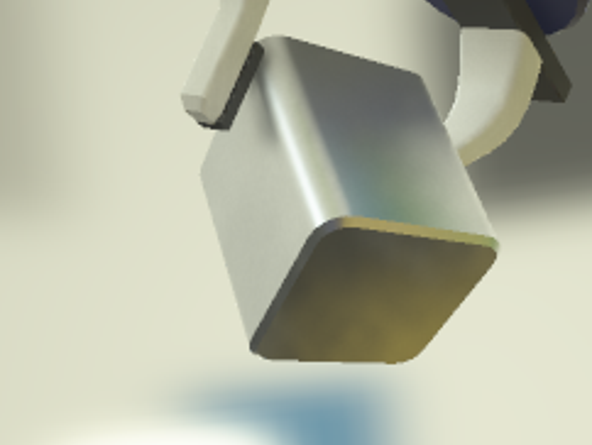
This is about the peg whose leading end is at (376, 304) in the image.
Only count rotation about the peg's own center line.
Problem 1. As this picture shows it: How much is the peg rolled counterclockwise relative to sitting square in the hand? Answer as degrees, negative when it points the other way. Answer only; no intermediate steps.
29
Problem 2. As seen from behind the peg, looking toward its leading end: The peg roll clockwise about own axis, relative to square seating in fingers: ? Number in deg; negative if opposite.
29
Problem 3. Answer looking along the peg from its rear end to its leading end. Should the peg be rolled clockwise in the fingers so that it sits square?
No
